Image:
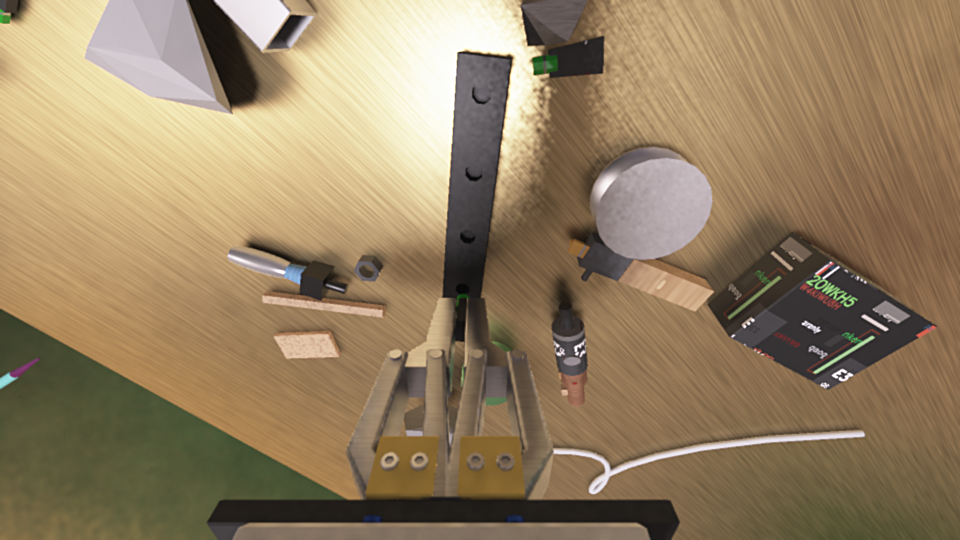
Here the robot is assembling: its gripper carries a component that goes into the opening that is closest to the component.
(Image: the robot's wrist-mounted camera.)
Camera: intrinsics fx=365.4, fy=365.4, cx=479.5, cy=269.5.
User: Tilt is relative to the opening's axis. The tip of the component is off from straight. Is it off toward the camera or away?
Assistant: away
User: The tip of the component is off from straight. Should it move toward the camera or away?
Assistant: toward
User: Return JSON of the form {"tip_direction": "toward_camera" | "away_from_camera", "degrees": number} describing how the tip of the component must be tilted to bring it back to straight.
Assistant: {"tip_direction": "toward_camera", "degrees": 4}
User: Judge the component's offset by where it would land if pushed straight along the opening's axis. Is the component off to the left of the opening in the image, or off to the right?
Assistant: It's off to the right.
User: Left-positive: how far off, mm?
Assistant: -1.5 mm
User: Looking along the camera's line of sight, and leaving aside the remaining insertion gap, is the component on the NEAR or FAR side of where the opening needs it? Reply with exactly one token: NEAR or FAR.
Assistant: FAR
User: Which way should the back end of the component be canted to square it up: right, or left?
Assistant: It should be canted left.
